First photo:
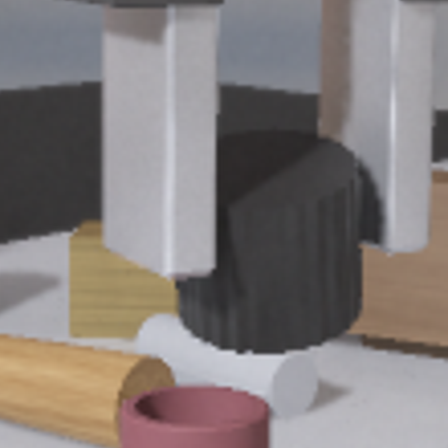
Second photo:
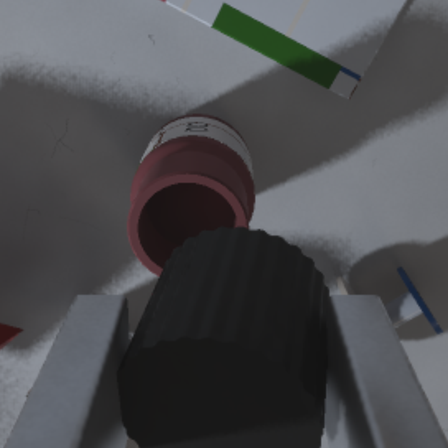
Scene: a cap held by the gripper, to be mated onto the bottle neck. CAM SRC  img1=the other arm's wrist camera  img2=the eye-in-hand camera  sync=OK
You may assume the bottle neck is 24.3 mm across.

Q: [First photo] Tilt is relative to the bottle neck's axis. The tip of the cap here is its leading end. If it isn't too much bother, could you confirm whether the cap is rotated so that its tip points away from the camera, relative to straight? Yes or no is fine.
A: Yes
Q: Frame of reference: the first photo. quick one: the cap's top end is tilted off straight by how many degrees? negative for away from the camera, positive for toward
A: +15.4°
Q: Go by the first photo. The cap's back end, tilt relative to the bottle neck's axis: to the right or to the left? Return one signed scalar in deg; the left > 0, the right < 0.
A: 3.7
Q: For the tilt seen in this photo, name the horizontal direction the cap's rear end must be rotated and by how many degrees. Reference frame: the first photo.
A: Right, 3.7°
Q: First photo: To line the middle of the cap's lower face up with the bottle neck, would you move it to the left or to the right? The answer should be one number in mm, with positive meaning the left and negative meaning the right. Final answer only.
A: 12.0
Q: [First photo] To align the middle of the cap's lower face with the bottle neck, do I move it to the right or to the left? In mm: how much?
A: 12.0 mm left
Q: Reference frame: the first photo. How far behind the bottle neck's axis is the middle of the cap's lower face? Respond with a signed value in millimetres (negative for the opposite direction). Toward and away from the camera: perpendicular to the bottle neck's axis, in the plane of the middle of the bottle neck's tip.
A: 0.5
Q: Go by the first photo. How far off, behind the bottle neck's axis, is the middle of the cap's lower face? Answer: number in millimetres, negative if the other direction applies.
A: 0.5
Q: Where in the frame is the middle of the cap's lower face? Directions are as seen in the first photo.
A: (270, 307)
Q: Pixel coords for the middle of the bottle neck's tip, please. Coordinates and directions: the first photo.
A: (195, 405)
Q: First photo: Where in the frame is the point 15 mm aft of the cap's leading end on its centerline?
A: (266, 224)
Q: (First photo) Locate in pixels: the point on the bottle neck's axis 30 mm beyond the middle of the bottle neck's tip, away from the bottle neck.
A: (196, 224)
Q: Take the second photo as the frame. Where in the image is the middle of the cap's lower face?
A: (244, 297)
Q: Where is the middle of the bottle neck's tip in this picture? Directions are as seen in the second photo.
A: (187, 230)
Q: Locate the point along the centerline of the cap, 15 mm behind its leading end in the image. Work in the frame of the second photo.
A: (227, 363)
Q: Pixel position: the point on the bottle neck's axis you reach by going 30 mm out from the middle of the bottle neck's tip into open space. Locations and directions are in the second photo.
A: (175, 310)
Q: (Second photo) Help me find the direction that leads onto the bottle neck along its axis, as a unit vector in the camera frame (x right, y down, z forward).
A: [0.00, -0.28, 0.96]
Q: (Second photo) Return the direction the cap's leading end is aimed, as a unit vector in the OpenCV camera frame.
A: [0.19, -0.46, 0.87]
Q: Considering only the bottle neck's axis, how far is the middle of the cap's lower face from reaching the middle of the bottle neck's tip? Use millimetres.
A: 16.4 mm
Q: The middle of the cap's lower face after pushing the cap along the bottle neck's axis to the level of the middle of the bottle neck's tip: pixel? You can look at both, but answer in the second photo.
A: (241, 255)
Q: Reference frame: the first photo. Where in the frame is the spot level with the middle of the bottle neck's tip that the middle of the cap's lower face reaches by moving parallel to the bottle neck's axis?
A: (269, 404)
